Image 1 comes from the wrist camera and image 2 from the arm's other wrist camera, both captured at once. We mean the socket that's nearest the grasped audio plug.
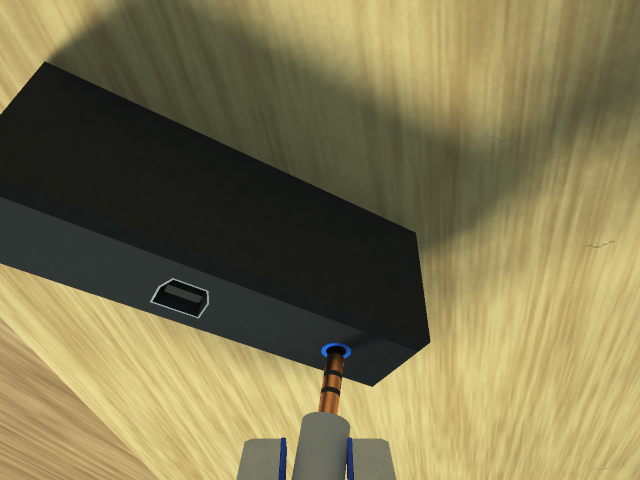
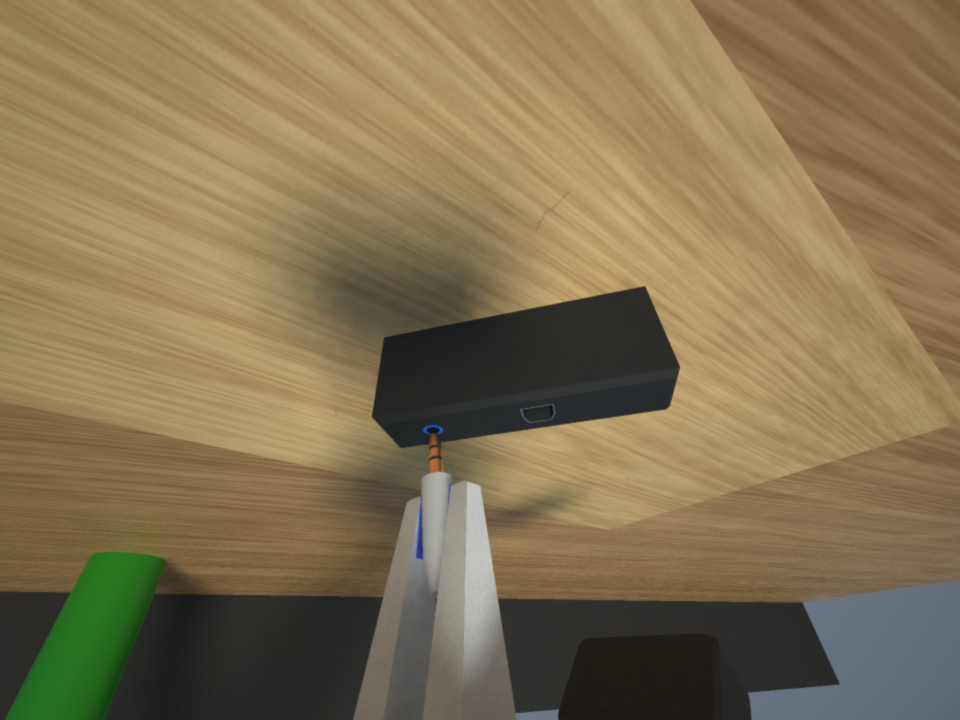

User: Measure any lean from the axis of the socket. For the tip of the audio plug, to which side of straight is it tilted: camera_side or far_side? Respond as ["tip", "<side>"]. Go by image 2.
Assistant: ["tip", "far_side"]
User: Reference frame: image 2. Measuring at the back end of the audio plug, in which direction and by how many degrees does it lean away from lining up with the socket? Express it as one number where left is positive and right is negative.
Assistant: -4.6°
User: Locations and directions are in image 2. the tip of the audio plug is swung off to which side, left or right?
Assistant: left
